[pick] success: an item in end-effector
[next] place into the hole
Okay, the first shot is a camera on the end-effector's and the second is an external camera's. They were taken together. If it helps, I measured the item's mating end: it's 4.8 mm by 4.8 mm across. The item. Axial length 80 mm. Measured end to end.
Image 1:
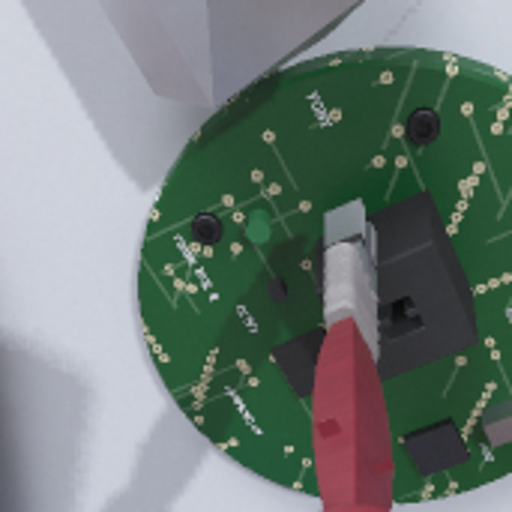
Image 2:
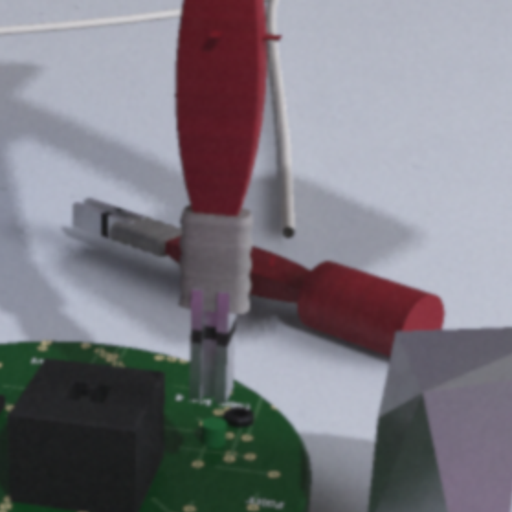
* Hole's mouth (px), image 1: (398, 319)
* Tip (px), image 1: (350, 221)
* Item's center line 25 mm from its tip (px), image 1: (351, 336)
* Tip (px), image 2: (211, 393)
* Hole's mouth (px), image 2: (88, 391)
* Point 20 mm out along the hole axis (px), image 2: (87, 254)
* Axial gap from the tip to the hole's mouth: 2.1 mm
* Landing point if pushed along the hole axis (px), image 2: (210, 408)
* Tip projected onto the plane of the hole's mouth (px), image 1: (350, 212)
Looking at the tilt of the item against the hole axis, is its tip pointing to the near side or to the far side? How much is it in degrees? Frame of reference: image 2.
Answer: Far side, 0.6°
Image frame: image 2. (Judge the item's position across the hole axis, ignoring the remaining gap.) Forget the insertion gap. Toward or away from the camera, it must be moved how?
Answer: Away from the camera
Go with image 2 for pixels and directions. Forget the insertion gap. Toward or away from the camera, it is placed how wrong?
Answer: Too much toward the camera
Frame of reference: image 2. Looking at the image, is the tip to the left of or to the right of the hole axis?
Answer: Right
